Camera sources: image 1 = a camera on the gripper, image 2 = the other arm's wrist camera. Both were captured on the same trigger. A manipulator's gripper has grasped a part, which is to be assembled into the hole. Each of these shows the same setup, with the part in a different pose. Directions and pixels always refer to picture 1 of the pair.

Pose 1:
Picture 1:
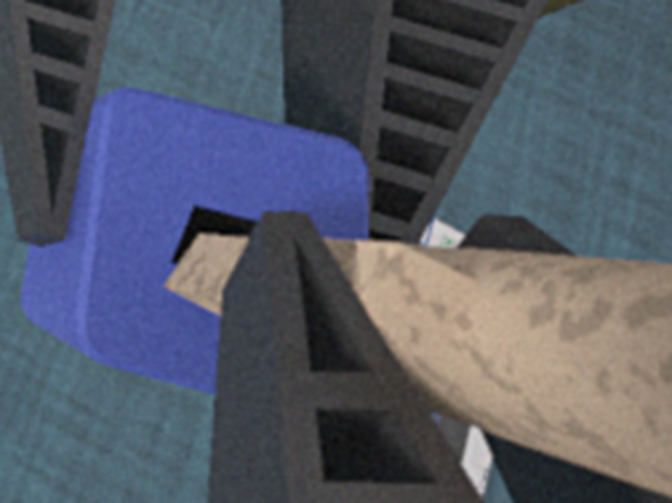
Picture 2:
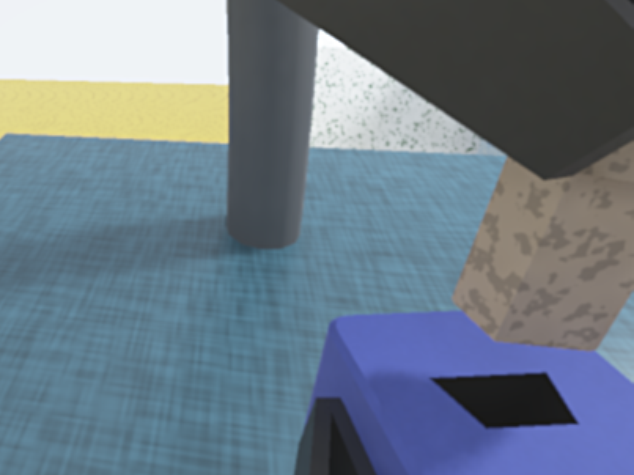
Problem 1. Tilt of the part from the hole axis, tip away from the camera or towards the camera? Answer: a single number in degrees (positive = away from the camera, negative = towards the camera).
0.0
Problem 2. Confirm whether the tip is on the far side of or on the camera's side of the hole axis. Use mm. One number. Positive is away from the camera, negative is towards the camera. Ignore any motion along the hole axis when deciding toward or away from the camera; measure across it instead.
-3.1
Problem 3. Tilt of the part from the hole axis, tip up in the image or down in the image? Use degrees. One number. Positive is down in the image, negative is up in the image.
0.0

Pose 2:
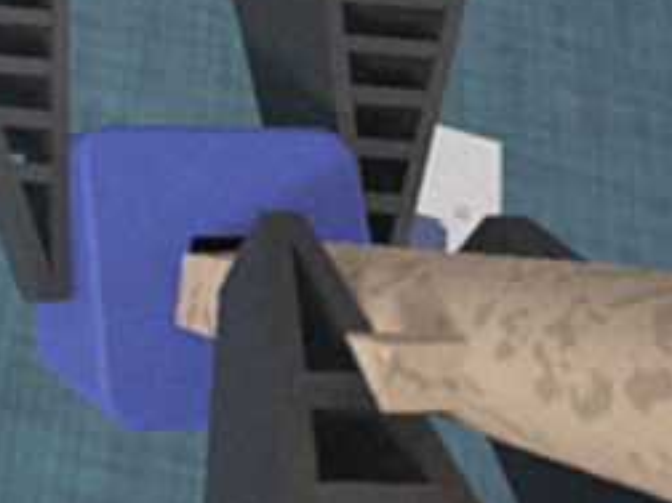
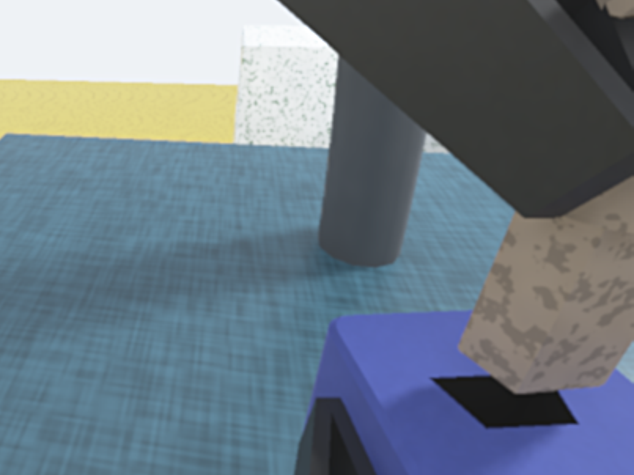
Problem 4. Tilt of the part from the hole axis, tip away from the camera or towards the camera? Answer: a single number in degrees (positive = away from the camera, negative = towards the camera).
0.0
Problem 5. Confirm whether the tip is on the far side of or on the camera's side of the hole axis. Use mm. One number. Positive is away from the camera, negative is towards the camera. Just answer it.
-2.3
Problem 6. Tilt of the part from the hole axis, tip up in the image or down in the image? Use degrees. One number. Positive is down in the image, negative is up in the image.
0.0
